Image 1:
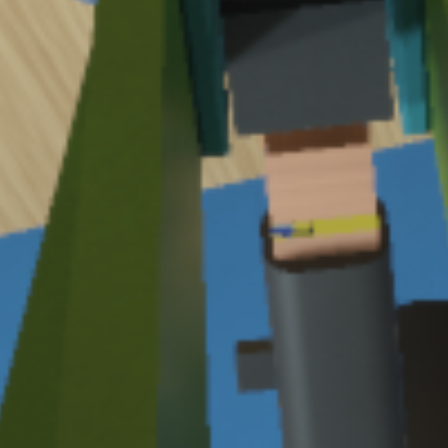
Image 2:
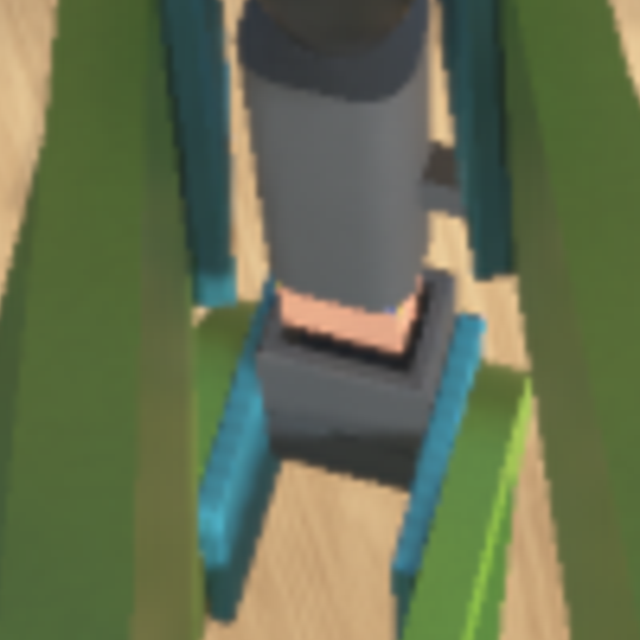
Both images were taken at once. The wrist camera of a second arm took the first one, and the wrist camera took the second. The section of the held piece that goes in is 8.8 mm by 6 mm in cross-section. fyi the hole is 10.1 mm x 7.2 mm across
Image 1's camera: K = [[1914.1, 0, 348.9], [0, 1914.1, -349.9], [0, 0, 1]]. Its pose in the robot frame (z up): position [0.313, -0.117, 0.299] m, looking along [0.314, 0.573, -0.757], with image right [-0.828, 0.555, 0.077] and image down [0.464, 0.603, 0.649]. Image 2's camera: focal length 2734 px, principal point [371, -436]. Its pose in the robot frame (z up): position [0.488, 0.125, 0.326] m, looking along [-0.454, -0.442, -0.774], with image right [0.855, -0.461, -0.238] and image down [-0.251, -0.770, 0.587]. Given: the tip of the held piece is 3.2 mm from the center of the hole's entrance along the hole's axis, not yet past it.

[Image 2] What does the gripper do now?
It's lined up and straight, so push it straight in.
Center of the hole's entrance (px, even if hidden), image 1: [311, 92]
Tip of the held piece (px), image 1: [315, 127]
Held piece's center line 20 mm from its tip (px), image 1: [332, 311]
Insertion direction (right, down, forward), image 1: [-0.07, -0.91, -0.42]
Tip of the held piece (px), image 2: [353, 300]
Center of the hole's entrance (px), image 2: [356, 312]
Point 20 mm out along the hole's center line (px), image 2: [347, 201]
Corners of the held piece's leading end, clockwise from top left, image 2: [309, 251], [419, 278], [399, 351], [287, 323]
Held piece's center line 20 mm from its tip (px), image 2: [345, 187]
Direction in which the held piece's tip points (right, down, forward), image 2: [0.02, 0.60, 0.80]
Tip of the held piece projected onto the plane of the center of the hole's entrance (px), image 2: [355, 317]
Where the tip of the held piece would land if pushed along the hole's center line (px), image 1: [312, 95]
